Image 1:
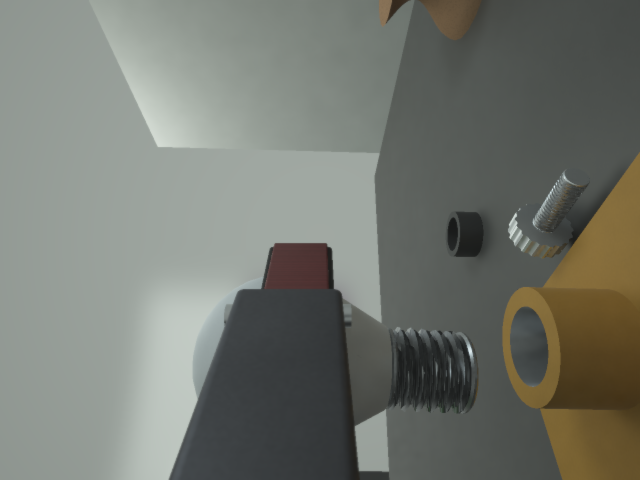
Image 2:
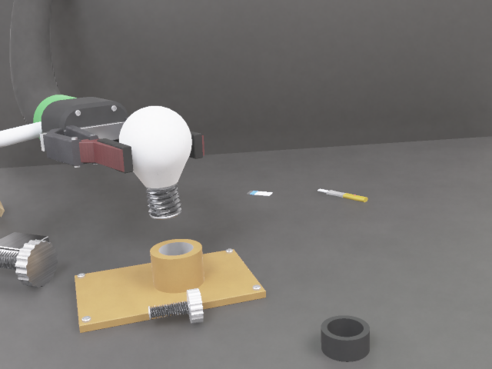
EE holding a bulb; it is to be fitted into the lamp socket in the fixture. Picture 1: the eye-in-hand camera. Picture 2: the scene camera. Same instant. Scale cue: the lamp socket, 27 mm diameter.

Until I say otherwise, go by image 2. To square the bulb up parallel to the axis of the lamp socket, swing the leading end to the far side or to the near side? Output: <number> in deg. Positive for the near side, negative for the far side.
1

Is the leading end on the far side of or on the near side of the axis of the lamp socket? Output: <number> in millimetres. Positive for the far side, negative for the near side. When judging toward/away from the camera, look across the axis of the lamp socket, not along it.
11.1

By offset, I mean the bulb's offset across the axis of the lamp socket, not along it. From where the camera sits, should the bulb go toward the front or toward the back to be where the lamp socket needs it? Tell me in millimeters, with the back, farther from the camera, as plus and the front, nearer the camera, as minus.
-11.1 mm

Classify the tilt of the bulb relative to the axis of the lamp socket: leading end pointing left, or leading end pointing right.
right
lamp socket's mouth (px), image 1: (527, 345)
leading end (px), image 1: (463, 371)
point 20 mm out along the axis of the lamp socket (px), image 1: (469, 344)
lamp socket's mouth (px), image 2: (176, 248)
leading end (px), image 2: (165, 213)
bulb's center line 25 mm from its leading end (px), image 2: (161, 183)
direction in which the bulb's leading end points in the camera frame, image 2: [0.09, 0.95, 0.31]
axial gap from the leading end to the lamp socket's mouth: 25.6 mm
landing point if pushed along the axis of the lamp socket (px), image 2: (168, 244)
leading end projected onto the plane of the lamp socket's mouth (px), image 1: (543, 373)

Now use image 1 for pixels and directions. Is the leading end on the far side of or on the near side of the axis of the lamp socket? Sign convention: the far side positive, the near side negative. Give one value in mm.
-8.7

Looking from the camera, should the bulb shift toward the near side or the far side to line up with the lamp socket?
Far side

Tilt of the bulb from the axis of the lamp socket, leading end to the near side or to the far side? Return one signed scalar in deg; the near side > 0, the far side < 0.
-2

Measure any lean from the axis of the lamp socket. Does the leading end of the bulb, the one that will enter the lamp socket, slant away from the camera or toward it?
away
